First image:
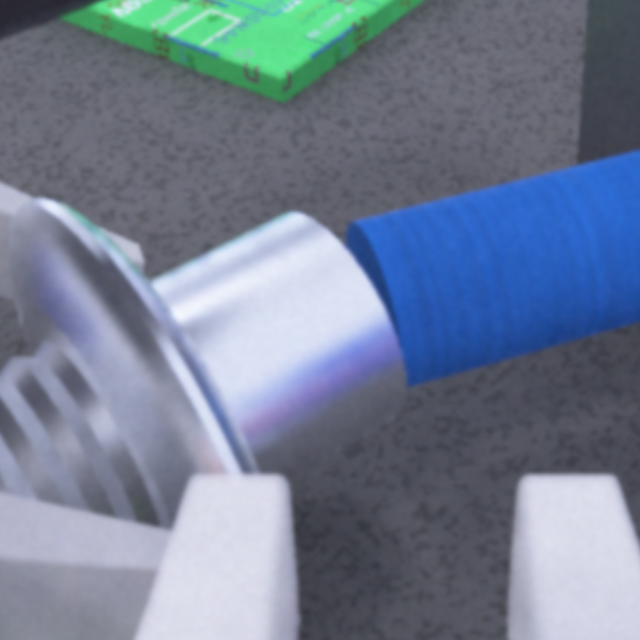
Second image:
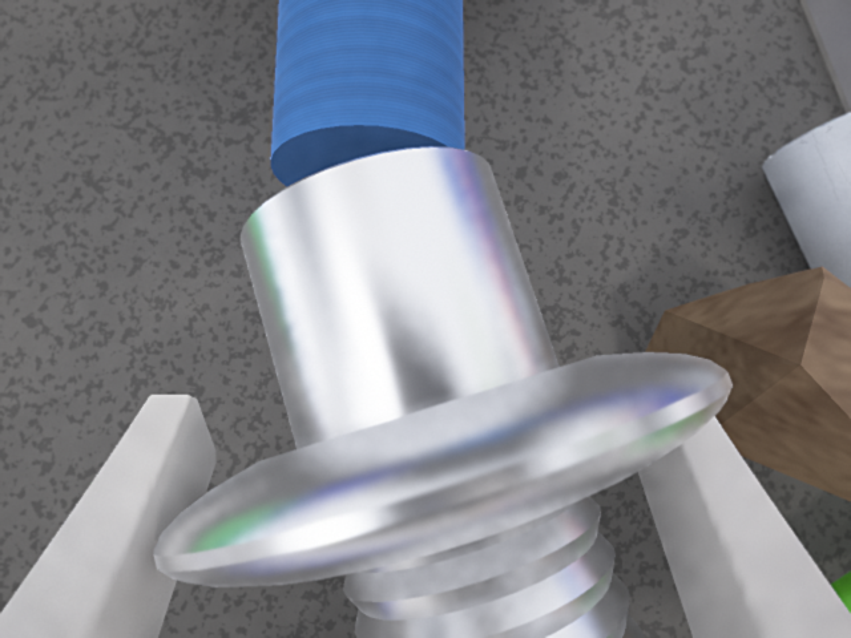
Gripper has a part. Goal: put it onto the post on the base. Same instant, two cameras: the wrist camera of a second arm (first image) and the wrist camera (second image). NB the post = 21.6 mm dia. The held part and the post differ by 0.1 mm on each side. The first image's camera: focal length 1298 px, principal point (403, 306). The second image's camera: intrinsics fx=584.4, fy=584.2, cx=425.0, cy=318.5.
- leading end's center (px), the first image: (338, 316)
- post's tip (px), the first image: (373, 306)
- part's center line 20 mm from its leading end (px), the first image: (198, 393)
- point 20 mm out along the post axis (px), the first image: (215, 348)
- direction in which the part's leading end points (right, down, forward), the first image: [0.79, -0.44, 0.41]
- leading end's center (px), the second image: (369, 211)
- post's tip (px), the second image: (369, 173)
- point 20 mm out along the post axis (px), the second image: (366, 349)
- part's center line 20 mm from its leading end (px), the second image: (422, 383)
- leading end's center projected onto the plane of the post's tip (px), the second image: (370, 174)
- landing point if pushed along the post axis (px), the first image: (373, 307)
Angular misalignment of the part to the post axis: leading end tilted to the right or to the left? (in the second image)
left
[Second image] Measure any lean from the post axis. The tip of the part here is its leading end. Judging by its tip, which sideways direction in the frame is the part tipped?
Left
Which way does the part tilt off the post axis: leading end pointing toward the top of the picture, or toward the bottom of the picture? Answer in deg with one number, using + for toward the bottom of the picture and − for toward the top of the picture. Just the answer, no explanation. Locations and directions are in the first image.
-13
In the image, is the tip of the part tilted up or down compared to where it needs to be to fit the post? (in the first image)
up
